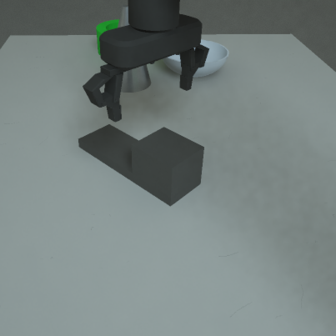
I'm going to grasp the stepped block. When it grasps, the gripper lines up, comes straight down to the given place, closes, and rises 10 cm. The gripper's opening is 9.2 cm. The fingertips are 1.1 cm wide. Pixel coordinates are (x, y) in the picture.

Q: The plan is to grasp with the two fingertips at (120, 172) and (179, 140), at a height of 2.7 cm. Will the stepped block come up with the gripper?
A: Yes
